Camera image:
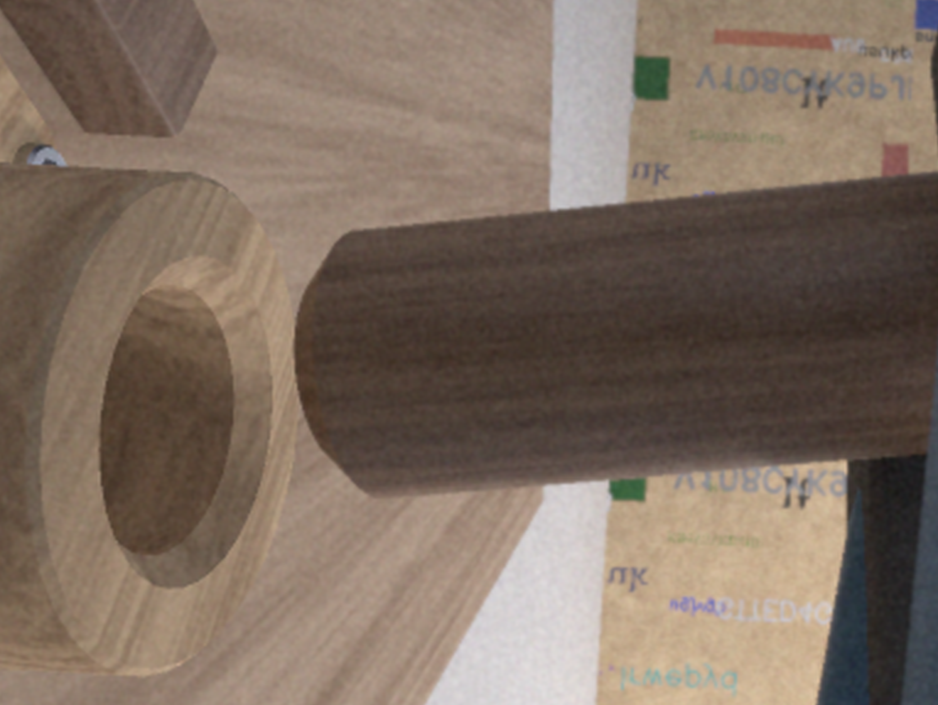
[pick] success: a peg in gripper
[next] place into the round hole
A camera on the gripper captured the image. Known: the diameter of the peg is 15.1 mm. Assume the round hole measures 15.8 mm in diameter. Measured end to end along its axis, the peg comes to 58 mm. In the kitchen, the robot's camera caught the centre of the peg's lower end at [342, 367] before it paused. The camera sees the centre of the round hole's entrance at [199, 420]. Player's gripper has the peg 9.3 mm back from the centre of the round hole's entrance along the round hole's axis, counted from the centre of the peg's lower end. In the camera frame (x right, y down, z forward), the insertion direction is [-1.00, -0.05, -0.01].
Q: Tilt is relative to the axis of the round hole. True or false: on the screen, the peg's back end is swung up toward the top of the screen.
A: True

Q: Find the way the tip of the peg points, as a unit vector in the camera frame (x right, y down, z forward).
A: [-0.99, 0.09, 0.06]

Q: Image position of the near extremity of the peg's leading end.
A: [294, 362]

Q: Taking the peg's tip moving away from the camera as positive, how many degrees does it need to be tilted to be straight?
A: -5°

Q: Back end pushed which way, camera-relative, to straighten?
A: Away from the camera.

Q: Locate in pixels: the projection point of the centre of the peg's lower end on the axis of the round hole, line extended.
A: [357, 428]

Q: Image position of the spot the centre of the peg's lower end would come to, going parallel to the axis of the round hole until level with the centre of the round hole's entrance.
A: [177, 358]

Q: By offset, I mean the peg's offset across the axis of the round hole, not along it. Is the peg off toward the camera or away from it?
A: toward

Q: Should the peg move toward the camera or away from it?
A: away

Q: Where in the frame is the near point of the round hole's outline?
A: [121, 421]

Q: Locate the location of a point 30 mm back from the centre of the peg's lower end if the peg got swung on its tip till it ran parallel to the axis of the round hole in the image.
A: [876, 394]
